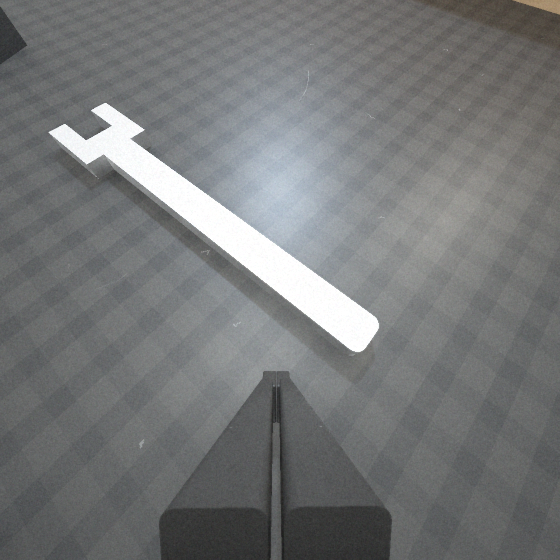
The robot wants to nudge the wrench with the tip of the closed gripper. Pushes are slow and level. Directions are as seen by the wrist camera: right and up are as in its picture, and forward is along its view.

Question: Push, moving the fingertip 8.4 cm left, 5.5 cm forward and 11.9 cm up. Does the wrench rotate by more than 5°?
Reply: No.

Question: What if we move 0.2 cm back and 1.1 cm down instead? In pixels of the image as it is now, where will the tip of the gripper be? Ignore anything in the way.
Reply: (276, 410)
